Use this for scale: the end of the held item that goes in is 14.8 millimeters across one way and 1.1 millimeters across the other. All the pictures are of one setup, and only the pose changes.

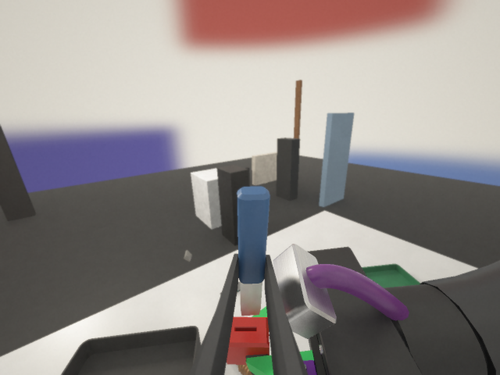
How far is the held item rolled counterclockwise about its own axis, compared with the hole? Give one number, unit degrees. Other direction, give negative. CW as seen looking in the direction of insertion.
5.4
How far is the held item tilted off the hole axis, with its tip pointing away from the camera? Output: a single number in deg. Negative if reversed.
1.0
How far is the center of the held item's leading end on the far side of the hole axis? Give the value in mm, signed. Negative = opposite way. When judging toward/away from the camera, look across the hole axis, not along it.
3

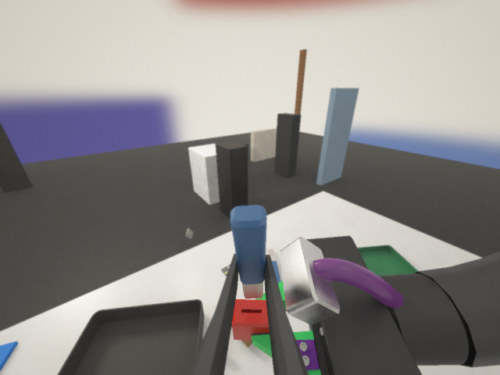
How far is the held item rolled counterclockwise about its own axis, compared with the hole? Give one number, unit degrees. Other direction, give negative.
3.6
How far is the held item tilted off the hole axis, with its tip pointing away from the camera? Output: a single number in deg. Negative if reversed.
9.3
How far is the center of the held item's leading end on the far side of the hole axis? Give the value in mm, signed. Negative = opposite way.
4

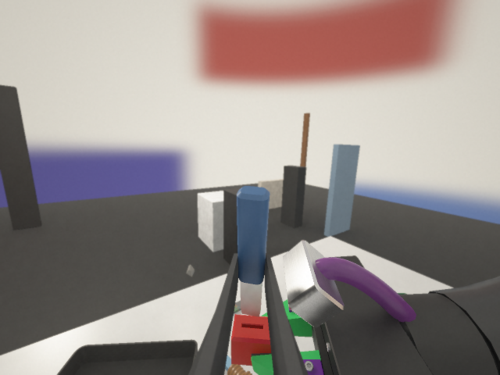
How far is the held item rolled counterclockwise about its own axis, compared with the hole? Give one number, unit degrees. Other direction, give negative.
-5.9
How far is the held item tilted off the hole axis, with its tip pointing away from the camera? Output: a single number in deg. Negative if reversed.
8.1

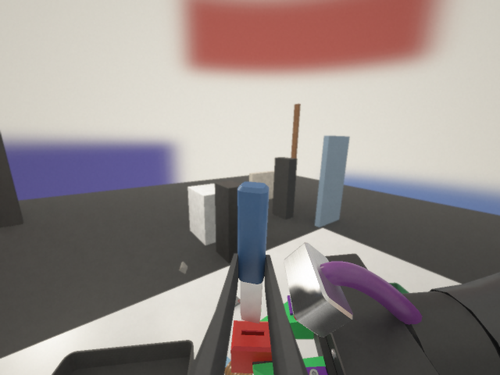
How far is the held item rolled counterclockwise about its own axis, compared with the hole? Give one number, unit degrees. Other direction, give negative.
-10.7
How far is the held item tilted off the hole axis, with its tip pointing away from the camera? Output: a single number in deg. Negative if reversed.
0.0
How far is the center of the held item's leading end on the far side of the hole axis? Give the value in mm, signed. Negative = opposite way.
3

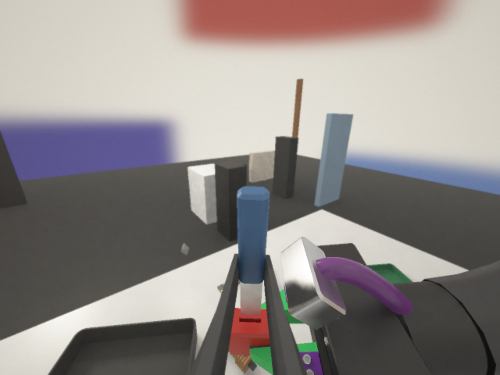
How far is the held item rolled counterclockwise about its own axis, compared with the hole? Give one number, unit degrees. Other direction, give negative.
0.0
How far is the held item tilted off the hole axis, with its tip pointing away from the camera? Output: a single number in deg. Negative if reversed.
0.0
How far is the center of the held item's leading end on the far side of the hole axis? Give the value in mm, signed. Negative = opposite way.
0

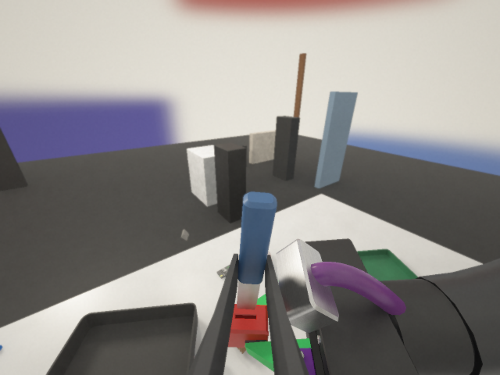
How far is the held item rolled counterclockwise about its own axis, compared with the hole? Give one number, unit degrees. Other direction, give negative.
0.0
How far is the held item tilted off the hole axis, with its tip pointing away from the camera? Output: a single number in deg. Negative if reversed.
0.2
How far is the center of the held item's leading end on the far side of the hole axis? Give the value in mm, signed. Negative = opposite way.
2

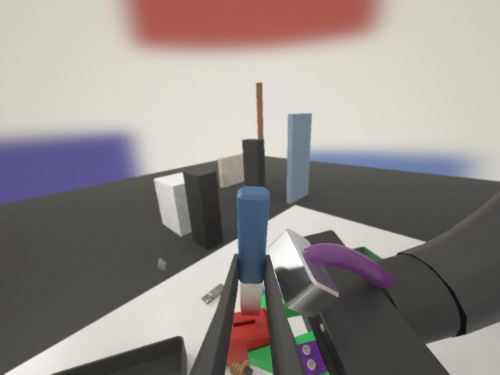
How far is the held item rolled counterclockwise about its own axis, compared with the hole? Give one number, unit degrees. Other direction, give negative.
-10.1
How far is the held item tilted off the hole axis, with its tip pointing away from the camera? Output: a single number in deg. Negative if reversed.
1.2
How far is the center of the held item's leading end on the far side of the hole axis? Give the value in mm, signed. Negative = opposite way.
4

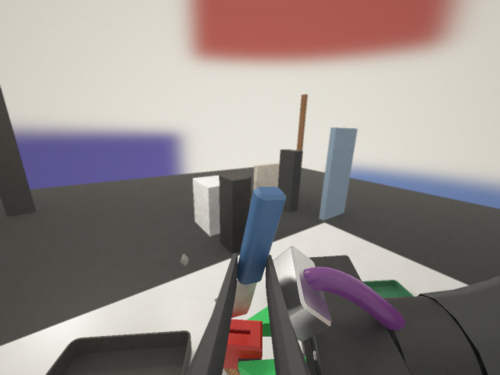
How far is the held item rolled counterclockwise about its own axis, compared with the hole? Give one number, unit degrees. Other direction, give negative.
24.3
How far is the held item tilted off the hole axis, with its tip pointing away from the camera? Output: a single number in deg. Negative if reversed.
2.6
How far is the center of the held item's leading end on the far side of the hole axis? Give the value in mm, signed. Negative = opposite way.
4
